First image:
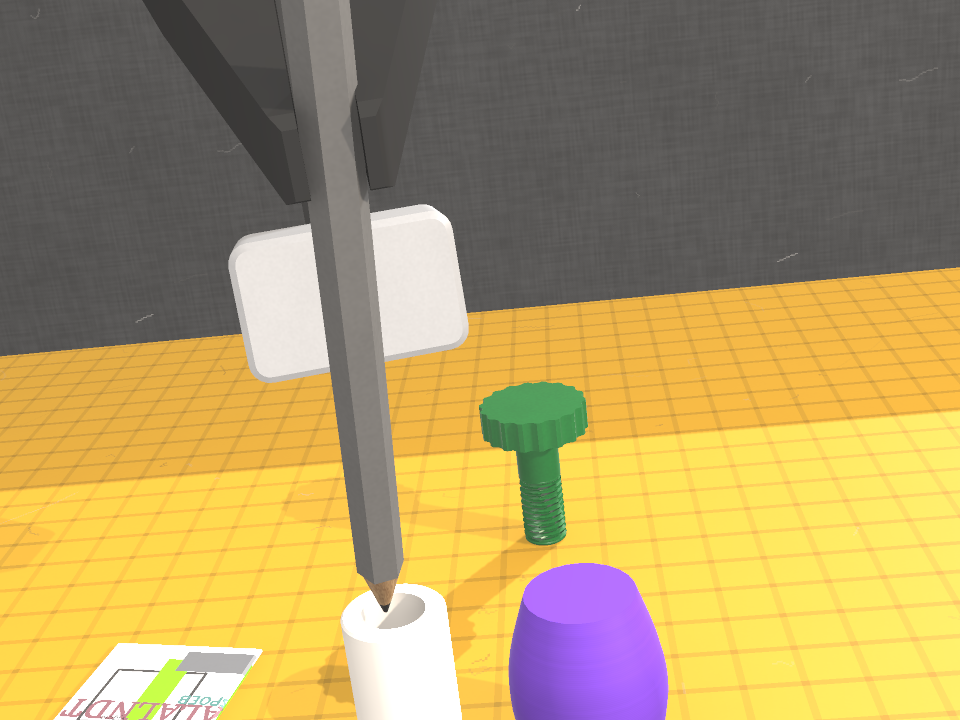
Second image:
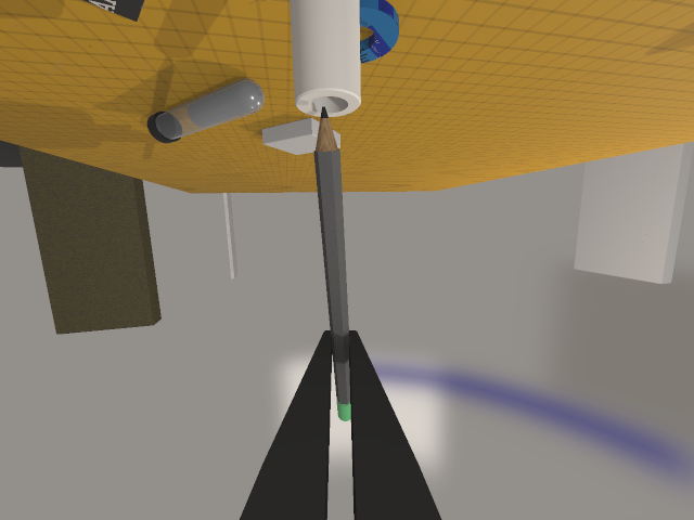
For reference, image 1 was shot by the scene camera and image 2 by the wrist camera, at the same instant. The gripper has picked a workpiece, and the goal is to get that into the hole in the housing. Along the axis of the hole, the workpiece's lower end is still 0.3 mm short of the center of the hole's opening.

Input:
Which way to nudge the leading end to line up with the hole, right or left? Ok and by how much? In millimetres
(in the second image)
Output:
1.2 mm right
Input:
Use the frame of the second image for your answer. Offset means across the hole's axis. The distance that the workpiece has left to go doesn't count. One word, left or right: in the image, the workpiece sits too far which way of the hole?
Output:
left
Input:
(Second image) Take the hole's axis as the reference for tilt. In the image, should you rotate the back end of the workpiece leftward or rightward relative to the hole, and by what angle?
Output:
Leftward, 2°
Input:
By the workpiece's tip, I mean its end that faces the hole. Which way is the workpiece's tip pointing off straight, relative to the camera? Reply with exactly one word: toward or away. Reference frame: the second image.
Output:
toward
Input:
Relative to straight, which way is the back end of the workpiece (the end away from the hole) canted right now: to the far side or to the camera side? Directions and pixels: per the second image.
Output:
Far side
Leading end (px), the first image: [385, 610]
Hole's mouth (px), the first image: [393, 610]
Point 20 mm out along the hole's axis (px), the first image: [375, 499]
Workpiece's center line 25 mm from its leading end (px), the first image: [373, 500]
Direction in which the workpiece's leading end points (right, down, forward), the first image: [0.03, 0.78, 0.63]
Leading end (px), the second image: [323, 106]
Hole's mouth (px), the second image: [328, 105]
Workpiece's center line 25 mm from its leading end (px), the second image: [330, 201]
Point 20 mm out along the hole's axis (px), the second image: [330, 184]
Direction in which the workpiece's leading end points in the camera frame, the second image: [-0.05, -0.89, -0.46]
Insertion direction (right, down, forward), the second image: [-0.03, -0.99, -0.15]
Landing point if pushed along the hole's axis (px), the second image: [323, 105]
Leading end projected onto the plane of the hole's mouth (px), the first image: [385, 612]
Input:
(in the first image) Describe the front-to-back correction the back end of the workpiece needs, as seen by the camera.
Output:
Leaning away from the camera
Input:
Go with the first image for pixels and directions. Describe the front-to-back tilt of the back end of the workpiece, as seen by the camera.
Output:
Leaning toward the camera
